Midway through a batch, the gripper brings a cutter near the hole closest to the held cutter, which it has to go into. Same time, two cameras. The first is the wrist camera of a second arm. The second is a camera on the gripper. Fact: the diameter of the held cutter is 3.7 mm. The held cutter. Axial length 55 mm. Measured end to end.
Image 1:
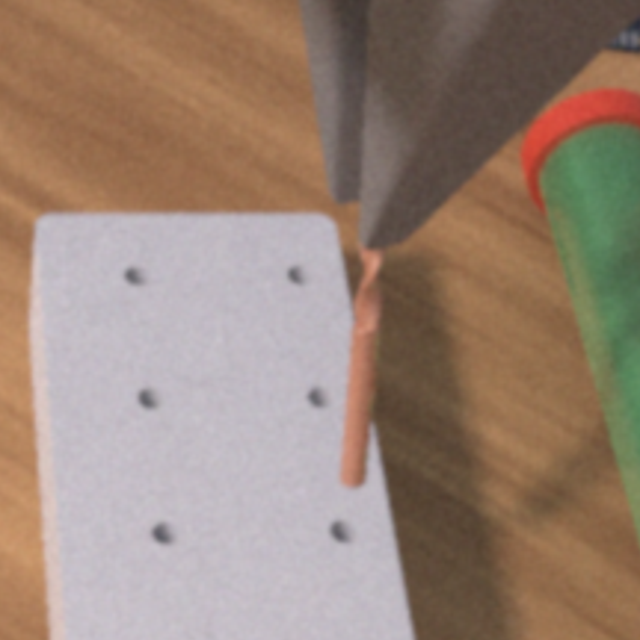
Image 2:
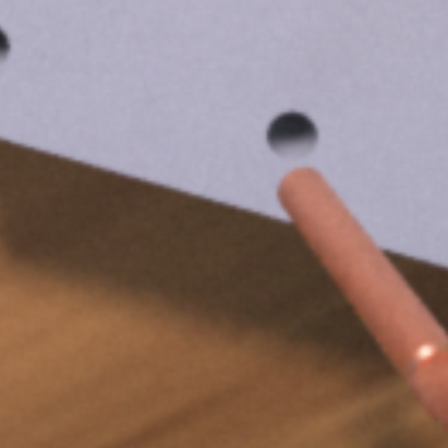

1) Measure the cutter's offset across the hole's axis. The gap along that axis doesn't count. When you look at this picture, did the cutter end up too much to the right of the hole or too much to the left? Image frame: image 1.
left

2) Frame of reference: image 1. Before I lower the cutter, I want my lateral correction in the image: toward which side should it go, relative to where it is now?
The right.

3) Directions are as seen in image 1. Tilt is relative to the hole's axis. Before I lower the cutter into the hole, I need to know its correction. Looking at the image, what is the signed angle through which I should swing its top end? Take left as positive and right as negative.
-9°

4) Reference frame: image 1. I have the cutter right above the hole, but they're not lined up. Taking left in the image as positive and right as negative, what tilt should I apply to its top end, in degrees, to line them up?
-9°

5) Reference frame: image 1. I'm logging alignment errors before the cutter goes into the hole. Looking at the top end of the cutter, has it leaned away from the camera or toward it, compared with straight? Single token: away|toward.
away

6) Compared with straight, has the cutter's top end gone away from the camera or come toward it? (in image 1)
Away
